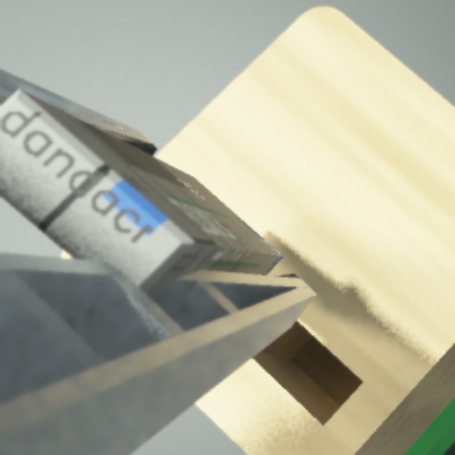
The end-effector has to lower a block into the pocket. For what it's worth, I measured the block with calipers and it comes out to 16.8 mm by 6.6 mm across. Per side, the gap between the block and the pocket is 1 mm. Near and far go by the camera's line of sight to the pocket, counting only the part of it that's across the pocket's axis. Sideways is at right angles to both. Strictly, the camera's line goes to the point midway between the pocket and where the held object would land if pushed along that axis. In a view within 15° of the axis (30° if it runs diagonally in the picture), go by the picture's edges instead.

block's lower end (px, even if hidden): (223, 234)
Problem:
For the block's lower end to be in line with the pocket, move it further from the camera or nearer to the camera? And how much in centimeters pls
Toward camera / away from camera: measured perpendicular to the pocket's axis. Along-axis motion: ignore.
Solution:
nearer, 1.51 cm
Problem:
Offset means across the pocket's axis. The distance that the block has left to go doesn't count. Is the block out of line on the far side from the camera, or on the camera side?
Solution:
On the far side from the camera, 15.1 mm.
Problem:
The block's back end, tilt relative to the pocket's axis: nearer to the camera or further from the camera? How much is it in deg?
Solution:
nearer, 15°
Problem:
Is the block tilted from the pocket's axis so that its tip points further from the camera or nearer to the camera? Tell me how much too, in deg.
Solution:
further, 15°
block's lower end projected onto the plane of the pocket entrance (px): (251, 251)
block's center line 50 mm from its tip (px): (122, 210)
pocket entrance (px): (299, 362)
